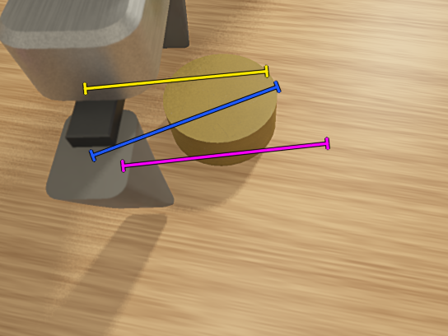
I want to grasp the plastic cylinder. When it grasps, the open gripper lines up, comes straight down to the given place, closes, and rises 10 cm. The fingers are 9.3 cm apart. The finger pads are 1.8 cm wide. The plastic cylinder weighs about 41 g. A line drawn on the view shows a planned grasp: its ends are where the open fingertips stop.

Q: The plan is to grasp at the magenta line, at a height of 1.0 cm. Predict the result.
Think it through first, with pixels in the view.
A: Open fingertips: (122, 165) and (327, 143)
Way in: clear.
The fingers overlap it by 1.1 cm from their tips.
They meet a corner or a slope.
That's too steep for friction to hold.
Answer: It slips out as the fingers close.
